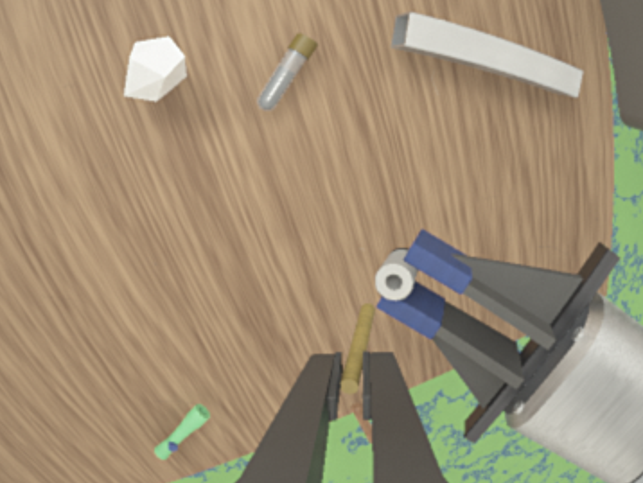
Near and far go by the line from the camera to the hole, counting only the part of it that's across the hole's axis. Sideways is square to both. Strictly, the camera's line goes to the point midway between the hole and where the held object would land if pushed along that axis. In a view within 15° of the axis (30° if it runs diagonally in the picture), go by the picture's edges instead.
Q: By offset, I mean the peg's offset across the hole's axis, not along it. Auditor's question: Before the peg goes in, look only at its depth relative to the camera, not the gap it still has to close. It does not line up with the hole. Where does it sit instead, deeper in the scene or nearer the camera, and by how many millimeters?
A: Deeper in the scene, 9.6 mm
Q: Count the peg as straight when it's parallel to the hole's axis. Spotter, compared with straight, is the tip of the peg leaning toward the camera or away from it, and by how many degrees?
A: Toward the camera, 5°
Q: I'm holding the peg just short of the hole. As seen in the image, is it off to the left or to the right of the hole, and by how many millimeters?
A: To the left, 3.0 mm
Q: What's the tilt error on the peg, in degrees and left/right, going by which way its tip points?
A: 8° left
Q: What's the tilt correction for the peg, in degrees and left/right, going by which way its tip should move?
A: 8° right
